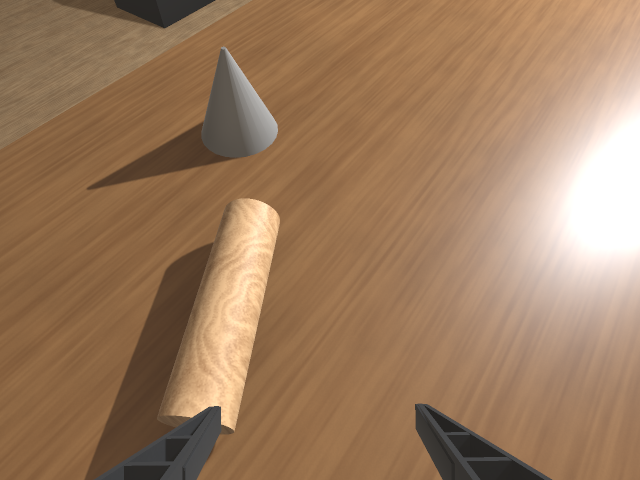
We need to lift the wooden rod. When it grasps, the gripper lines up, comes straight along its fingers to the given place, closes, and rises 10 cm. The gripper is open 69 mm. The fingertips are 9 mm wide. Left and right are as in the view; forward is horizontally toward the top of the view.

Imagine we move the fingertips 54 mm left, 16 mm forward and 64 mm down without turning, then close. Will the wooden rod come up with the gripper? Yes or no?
Yes
